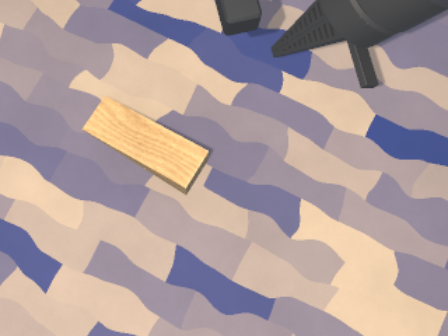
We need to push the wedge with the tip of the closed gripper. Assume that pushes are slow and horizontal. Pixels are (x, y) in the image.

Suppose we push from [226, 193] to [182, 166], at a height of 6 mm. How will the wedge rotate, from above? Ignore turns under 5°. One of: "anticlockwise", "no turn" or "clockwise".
no turn

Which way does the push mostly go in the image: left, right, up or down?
left
